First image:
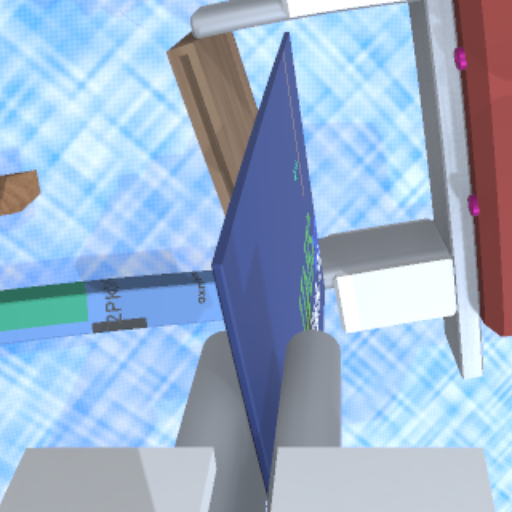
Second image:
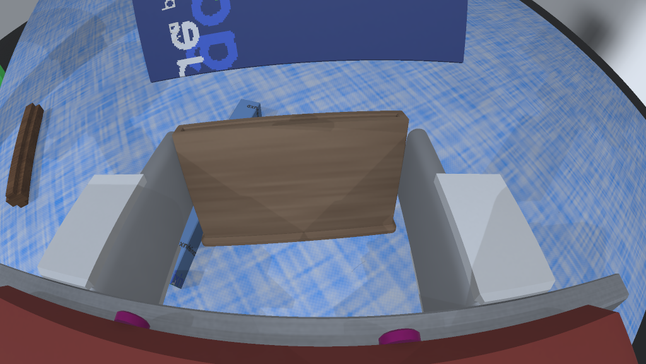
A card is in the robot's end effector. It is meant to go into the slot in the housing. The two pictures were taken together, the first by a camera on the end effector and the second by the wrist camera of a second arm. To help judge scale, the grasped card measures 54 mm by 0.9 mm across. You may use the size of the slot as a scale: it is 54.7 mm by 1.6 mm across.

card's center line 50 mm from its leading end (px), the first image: (291,308)
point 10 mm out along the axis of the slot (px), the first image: (216,188)
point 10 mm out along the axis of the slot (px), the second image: (286,80)
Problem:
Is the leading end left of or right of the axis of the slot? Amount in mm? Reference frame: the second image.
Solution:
right, 2 mm
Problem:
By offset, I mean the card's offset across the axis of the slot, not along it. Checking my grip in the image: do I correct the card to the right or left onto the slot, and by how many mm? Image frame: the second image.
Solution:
Left, 2 mm
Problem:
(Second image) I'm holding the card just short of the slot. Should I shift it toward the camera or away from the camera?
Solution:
I should shift it away from the camera.
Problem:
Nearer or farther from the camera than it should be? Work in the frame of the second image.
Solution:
nearer
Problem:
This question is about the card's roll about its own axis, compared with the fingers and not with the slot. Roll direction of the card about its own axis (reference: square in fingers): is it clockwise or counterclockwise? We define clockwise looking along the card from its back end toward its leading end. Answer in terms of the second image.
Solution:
counterclockwise
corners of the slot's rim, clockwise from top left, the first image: (180,61), (187,58), (263,275), (257,276)
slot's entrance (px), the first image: (223,172)
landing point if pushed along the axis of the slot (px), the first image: (310,140)
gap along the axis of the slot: 19 mm
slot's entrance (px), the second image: (289,119)
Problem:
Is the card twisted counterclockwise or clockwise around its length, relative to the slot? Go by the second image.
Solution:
clockwise
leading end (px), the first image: (306,168)
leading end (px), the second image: (295,62)
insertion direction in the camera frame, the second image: [0.01, 0.81, 0.59]
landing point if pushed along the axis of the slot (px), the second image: (301,163)
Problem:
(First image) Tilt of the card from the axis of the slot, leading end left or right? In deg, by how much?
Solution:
left, 1°
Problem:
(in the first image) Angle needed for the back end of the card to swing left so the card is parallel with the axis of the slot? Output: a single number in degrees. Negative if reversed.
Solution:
+1
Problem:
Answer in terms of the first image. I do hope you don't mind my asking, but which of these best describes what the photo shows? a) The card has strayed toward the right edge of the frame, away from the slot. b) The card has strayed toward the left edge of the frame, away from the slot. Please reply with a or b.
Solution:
a
